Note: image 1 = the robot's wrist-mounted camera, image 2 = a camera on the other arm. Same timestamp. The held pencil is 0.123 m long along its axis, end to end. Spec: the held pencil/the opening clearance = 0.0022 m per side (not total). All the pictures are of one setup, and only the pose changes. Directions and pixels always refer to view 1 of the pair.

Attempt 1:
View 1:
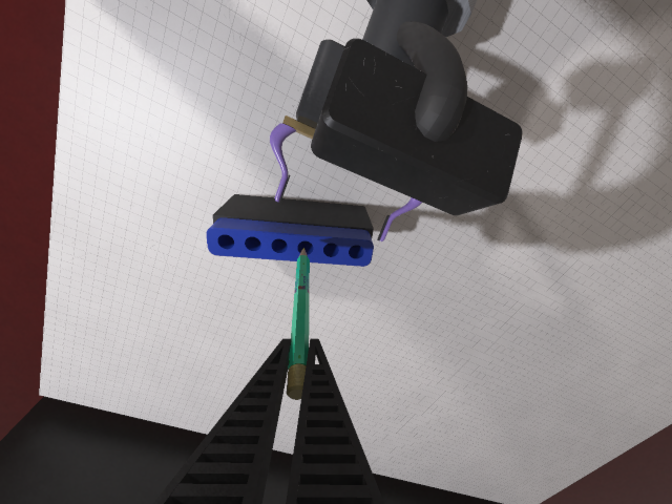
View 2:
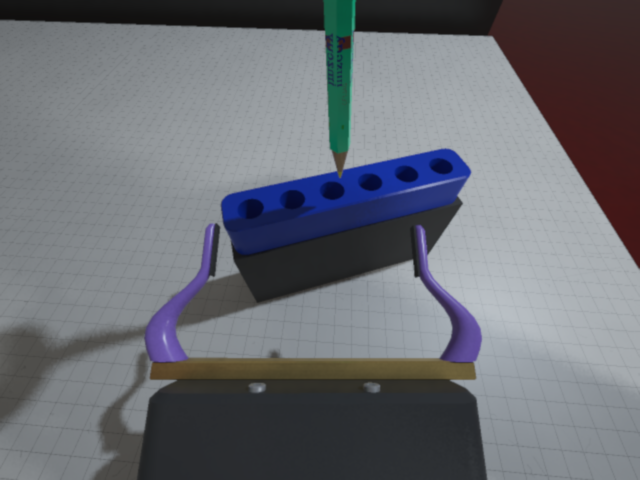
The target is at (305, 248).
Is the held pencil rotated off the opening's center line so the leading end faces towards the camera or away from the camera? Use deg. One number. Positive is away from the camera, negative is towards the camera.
-2
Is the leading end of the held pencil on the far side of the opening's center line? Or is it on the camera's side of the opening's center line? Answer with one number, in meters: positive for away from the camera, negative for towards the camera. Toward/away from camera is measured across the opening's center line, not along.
-0.0079
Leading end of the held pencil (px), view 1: (303, 248)

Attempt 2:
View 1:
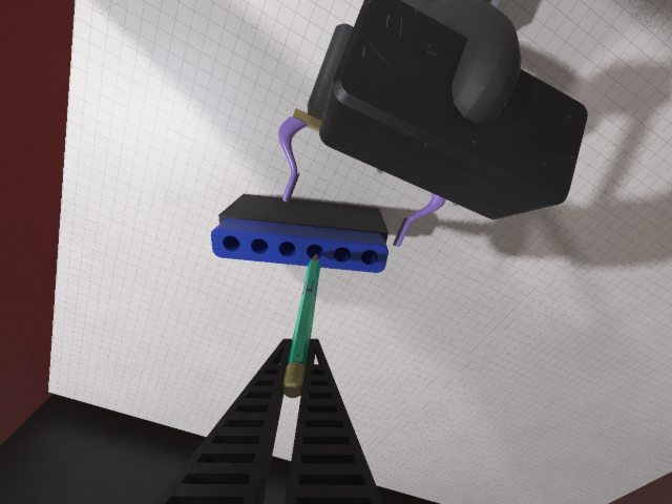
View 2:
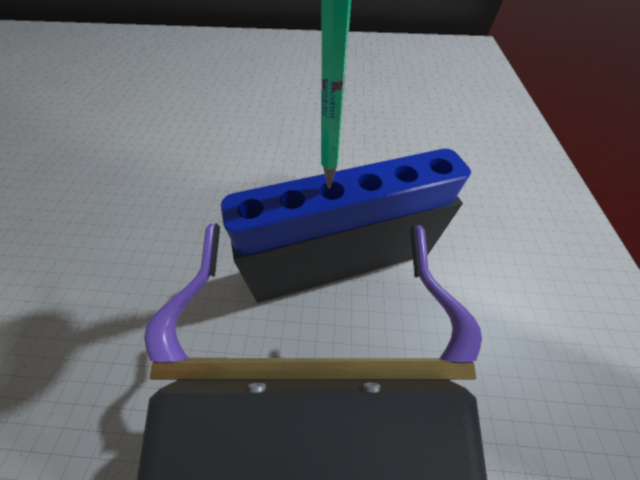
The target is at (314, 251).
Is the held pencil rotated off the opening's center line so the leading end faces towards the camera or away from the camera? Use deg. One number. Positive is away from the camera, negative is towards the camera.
0
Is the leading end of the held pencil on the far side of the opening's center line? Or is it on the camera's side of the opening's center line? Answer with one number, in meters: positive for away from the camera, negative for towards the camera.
0.0015
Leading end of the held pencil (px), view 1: (316, 254)

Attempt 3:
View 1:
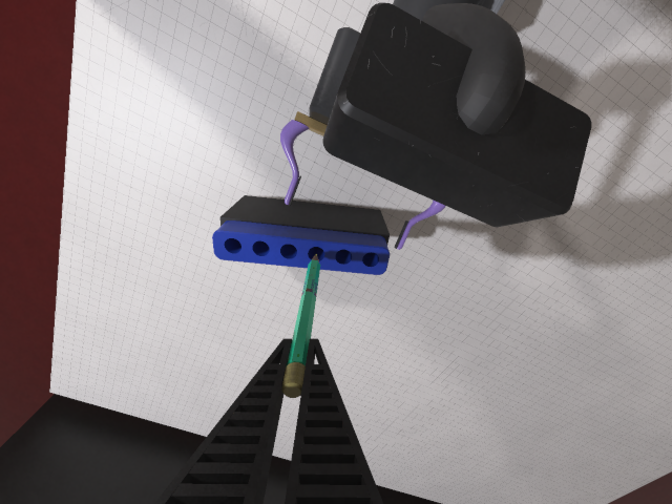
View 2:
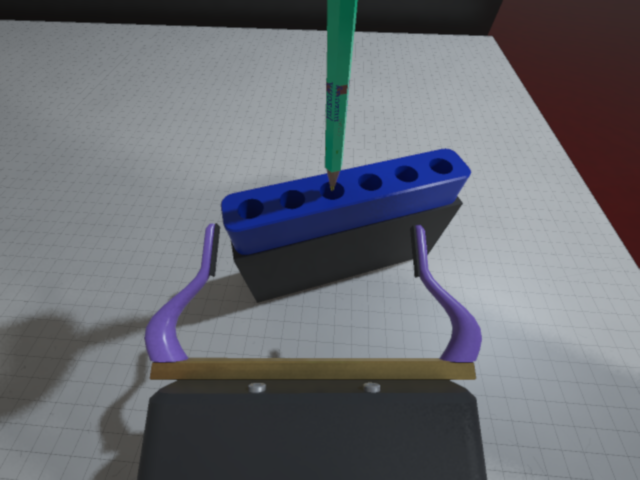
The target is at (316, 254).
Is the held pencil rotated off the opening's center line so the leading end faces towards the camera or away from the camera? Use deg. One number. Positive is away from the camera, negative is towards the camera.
0
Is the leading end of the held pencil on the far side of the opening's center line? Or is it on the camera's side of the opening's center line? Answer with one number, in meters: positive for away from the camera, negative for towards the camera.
0.0000
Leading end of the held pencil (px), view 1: (316, 254)

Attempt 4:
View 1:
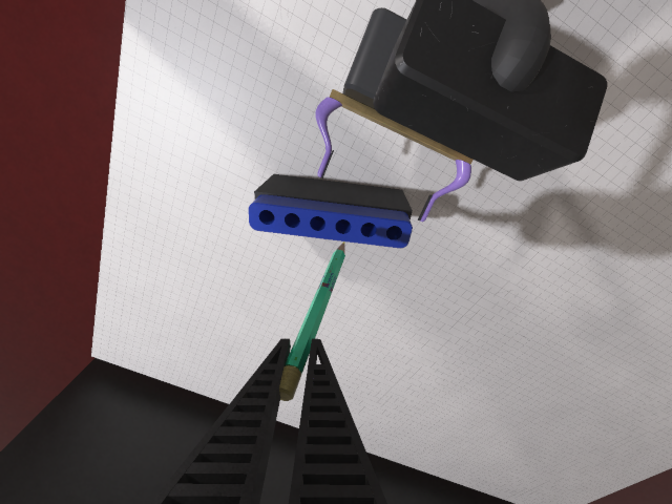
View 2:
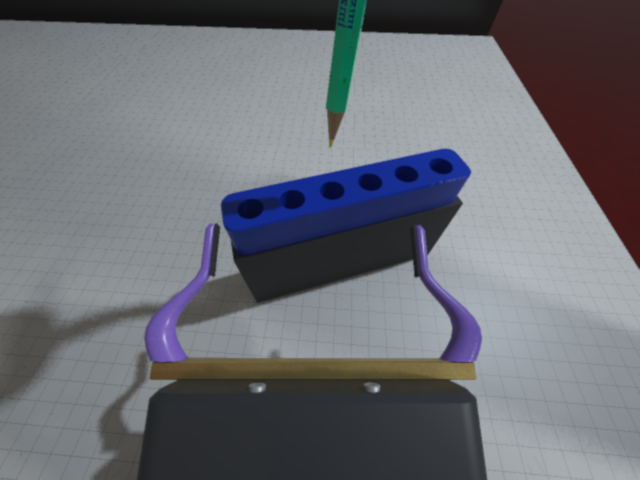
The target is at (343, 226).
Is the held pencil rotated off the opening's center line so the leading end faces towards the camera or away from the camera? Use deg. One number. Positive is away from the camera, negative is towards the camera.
-7
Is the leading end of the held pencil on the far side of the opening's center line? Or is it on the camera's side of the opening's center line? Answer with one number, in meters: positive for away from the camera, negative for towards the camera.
-0.0003
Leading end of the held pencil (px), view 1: (344, 241)
